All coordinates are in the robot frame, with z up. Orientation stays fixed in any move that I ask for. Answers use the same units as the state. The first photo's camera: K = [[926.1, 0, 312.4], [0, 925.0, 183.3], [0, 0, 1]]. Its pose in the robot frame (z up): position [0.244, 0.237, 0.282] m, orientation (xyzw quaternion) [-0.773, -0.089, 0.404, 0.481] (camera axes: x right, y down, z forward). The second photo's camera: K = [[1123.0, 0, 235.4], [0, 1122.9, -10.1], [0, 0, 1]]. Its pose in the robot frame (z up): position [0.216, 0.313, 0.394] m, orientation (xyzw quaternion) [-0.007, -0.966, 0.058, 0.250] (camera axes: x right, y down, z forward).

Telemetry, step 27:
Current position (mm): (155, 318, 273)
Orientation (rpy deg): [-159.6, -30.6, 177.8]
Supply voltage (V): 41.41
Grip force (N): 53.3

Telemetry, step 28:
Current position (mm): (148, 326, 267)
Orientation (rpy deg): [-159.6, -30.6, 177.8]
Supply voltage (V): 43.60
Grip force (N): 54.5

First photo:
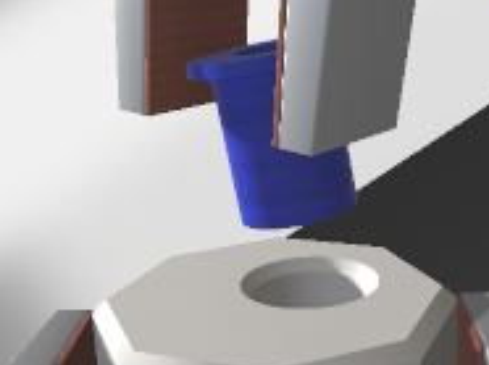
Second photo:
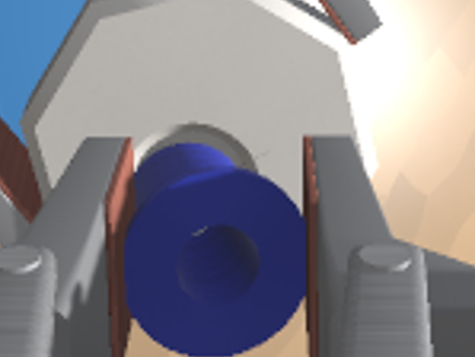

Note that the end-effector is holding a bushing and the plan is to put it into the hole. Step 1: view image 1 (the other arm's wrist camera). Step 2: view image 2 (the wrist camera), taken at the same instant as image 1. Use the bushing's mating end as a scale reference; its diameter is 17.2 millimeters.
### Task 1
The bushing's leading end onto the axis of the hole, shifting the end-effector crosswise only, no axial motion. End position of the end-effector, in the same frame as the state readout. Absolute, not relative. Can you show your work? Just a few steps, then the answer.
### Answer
Now at (148, 326, 267)
Move by (-1, 3, 0)
x: 148 - 1 = 147
y: 326 + 3 = 329
z: 267 + 0 = 267
=> (147, 329, 267)
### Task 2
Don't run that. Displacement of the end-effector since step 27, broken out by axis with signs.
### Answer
(-7, 8, -6)
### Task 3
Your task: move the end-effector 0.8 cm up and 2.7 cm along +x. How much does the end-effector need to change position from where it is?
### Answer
(27, 0, 8)
